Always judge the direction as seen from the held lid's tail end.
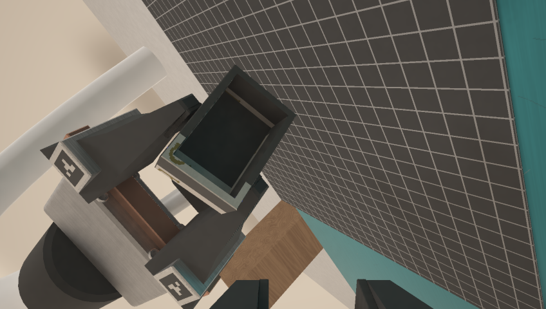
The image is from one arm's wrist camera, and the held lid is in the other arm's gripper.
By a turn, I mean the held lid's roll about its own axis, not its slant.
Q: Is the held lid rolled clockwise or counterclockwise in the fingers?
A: clockwise
